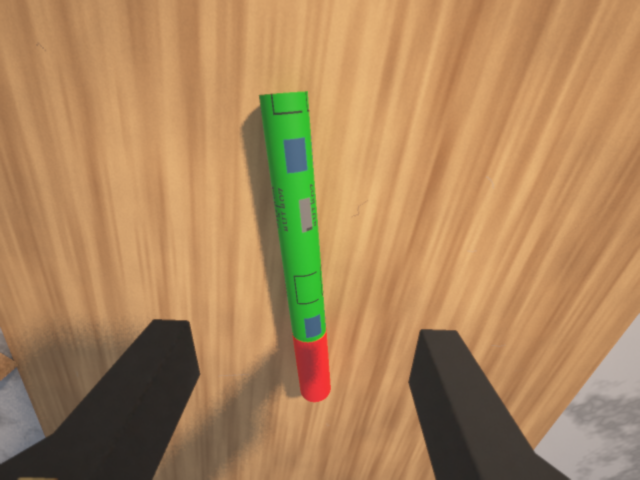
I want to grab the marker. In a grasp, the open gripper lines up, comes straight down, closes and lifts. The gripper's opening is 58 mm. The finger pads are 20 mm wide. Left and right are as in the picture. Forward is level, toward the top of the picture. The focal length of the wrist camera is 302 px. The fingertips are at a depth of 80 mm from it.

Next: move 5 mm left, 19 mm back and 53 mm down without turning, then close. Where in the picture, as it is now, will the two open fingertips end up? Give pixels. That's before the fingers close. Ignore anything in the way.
(239, 291) and (367, 296)

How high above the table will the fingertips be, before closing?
5 mm

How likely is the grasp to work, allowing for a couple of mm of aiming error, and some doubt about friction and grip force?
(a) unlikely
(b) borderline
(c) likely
c
